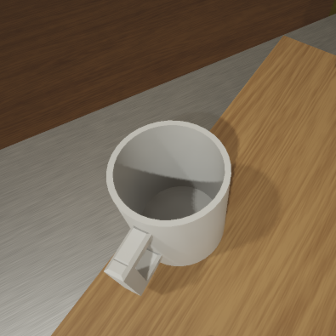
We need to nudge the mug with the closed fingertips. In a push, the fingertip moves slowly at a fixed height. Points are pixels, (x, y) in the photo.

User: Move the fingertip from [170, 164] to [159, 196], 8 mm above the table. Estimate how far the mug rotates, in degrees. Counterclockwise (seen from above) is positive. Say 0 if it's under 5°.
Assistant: 16
